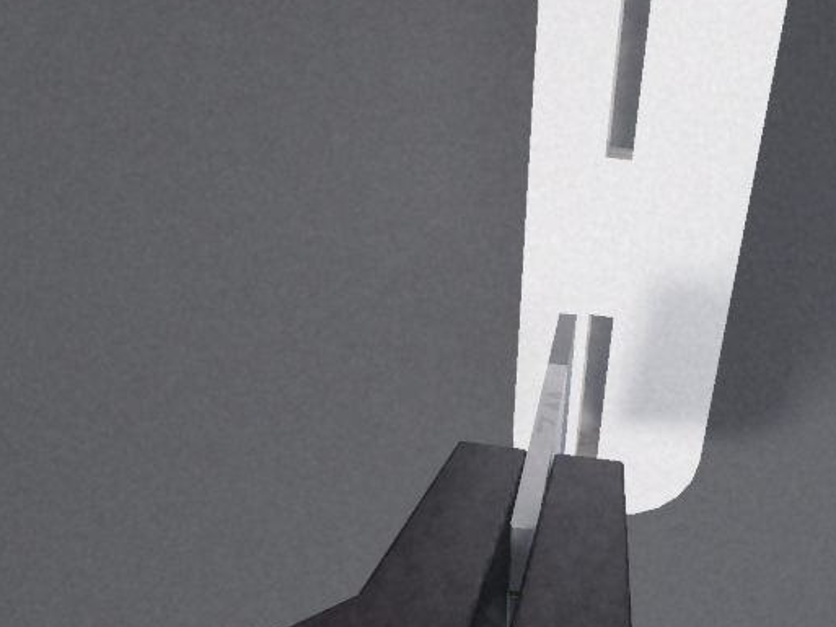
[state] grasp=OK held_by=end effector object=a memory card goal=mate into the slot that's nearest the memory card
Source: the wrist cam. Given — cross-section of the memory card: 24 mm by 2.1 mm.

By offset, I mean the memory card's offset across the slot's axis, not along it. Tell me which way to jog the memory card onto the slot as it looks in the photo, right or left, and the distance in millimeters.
Right, 4.1 millimeters
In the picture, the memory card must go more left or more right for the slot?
More right
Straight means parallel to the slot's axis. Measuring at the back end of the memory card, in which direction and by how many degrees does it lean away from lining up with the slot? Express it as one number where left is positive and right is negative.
-3.2°
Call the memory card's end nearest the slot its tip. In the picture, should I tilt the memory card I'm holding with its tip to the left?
No
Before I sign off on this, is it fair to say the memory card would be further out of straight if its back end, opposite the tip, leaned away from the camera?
Yes
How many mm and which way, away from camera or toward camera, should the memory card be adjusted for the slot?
5.1 mm away from the camera.
